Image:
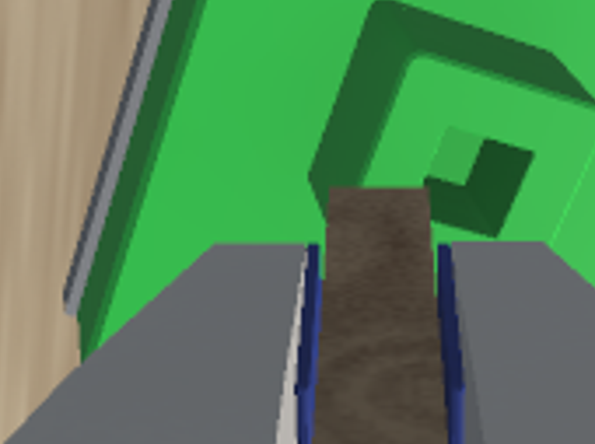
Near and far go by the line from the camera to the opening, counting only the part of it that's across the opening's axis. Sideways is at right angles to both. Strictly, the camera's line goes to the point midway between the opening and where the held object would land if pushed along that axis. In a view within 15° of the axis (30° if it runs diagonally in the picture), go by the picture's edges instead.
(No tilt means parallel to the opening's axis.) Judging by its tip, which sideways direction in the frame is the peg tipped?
Right

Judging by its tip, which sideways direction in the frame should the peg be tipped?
Left

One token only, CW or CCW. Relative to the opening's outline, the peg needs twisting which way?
CW

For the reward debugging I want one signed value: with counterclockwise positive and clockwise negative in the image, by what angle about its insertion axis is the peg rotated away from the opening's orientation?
21°

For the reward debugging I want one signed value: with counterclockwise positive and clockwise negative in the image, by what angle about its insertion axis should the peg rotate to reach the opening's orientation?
-21°

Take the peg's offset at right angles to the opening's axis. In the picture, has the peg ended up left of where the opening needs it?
Yes

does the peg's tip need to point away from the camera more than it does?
no
